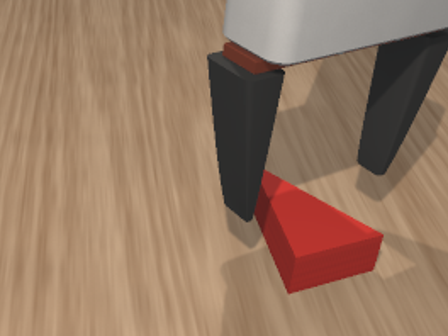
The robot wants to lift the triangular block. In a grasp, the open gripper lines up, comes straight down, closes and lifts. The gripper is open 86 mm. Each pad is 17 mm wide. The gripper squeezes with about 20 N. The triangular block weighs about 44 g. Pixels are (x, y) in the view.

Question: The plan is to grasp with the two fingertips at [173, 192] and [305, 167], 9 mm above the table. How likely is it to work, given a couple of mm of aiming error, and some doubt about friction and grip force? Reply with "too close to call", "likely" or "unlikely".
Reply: likely
